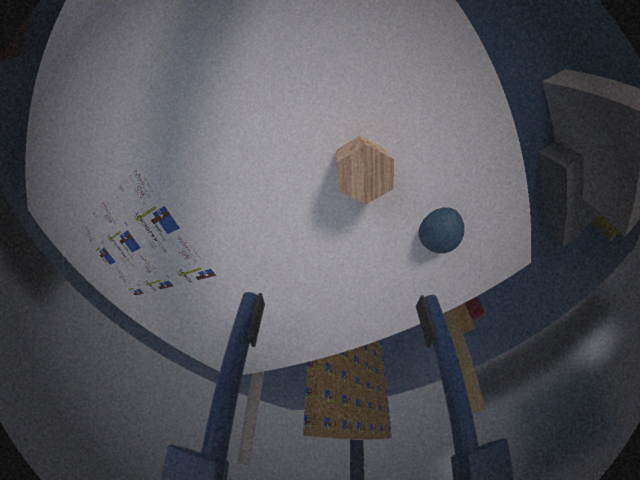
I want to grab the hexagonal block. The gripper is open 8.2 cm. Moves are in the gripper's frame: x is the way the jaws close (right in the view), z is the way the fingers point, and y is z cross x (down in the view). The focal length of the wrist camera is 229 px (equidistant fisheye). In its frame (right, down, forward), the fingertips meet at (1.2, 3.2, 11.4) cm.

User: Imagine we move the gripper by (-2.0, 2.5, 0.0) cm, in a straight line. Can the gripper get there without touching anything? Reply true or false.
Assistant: true
